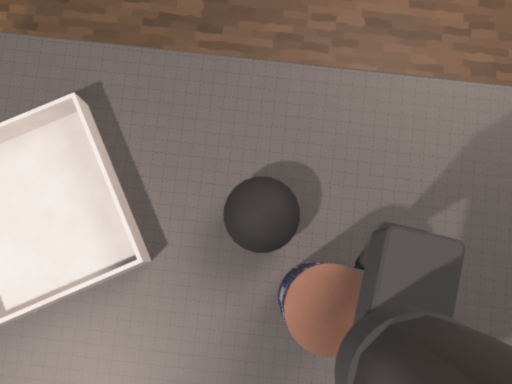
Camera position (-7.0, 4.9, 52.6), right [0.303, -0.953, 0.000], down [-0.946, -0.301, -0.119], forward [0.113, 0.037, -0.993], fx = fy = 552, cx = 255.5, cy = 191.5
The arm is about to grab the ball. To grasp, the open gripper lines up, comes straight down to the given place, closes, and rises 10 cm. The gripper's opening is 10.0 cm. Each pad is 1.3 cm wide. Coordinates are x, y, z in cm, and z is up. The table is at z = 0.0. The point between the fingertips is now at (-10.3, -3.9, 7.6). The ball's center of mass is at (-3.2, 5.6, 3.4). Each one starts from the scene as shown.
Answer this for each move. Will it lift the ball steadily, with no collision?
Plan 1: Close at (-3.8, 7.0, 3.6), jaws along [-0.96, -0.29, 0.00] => Yes
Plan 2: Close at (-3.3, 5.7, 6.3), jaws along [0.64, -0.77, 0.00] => No
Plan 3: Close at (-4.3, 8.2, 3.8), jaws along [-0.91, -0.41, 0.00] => No
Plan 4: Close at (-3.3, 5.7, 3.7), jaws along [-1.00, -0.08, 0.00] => Yes
